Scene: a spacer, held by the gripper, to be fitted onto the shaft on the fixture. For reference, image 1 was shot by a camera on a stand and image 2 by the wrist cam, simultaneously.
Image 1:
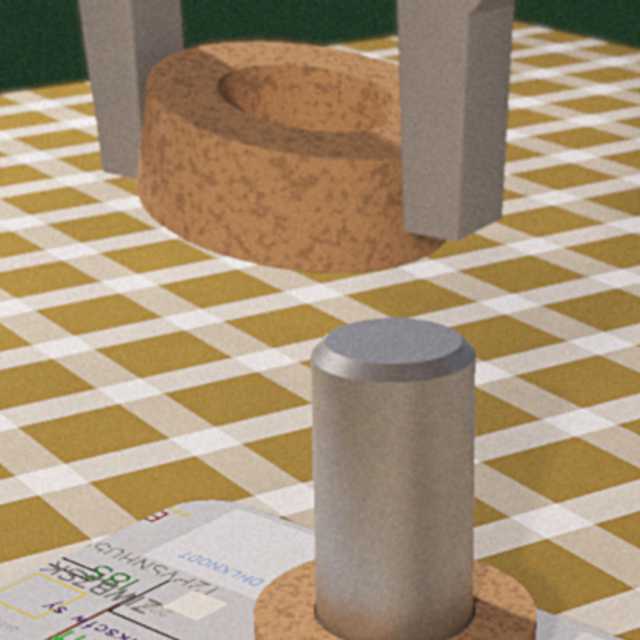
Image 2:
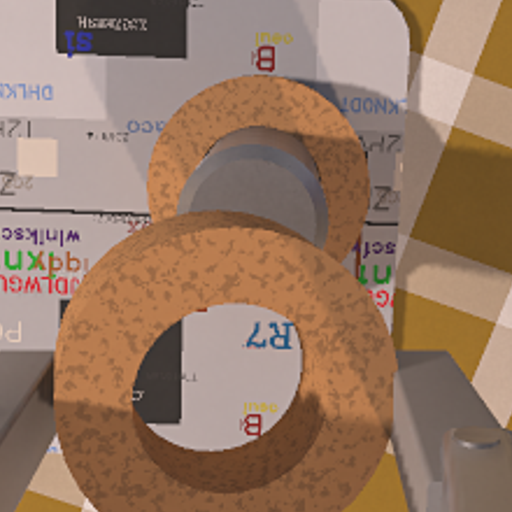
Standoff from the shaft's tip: 22.6 mm
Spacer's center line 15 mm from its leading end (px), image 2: (231, 400)
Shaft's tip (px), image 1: (393, 339)
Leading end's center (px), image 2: (214, 366)
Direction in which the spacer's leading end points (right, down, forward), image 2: [-0.20, -0.24, 0.95]

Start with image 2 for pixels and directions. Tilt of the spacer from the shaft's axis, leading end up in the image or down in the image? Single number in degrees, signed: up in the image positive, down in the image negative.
0
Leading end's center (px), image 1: (293, 204)
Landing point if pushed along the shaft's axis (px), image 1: (297, 365)
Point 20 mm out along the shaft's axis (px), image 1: (392, 202)

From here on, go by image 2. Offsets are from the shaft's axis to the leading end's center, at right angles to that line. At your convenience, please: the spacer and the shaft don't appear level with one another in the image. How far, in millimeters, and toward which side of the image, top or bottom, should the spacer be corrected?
Toward the top, 15.8 mm

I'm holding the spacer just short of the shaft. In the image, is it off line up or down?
down
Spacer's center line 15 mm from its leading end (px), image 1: (309, 97)

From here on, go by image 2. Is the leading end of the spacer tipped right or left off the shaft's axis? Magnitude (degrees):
Left, 11°

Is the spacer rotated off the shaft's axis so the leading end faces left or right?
Left
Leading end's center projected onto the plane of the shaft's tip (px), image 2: (223, 326)
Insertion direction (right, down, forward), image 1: [0.04, 0.94, 0.35]
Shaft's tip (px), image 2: (252, 223)

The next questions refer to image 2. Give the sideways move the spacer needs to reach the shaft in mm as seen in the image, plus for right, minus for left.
+4.5 mm

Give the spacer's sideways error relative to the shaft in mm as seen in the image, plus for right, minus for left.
-4.5 mm

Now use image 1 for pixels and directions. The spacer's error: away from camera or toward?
Toward the camera.

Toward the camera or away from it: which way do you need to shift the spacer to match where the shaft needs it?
Away
